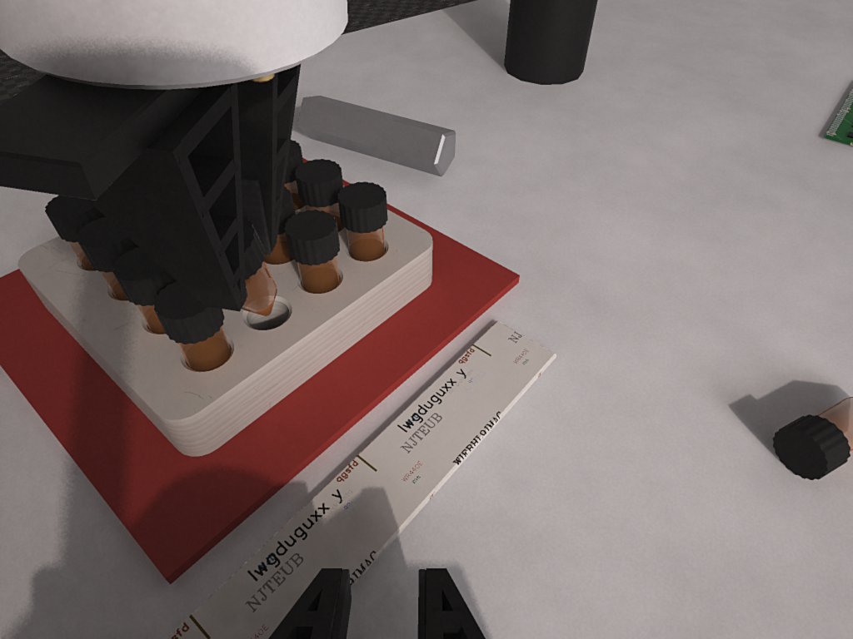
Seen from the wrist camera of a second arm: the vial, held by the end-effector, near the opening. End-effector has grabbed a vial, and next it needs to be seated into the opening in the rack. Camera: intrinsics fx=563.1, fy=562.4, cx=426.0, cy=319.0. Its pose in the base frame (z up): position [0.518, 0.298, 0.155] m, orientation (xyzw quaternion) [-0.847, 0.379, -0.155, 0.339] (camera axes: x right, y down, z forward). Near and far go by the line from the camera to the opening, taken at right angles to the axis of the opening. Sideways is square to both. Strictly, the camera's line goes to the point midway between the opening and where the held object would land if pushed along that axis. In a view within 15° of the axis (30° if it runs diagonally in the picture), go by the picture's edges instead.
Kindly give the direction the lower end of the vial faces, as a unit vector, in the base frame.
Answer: [0.22, 0.15, -0.96]
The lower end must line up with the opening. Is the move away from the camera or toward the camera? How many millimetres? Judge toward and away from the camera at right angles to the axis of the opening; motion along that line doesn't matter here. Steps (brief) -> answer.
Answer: Lower end at [266, 311], opening at [267, 312]
Gap along the axis ≈ 0.6 mm
Pushed straight in, it lands at [266, 312]
Its miss has a component of 0.2 px toward the camera
Scale that way ≈ 2.11 px/mm
Offset = 0.2 / 2.11 = 0.1 mm
Final answer: 0.1 mm away
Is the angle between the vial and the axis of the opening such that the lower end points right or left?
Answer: right
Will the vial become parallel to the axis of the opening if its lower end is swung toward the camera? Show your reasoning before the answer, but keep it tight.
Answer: If it were straight, the vial would be seen about 47° from end-on
It's seen about 34° from end-on
Its top leans 47 - 34 = 13° toward the camera, so its lower end points away from the camera
Final answer: yes
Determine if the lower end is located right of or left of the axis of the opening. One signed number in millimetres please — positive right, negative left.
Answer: -0.2
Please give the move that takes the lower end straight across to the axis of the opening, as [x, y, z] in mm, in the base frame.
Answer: [0.2, 0.0, 0.0]
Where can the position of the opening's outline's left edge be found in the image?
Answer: [246, 318]
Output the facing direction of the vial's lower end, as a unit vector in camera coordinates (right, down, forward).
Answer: [0.03, 0.47, 0.88]
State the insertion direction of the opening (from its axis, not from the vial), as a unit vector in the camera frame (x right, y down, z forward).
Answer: [0.00, 0.69, 0.72]
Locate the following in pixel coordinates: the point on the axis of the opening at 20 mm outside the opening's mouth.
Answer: [254, 265]
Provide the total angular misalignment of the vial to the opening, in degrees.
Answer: 16
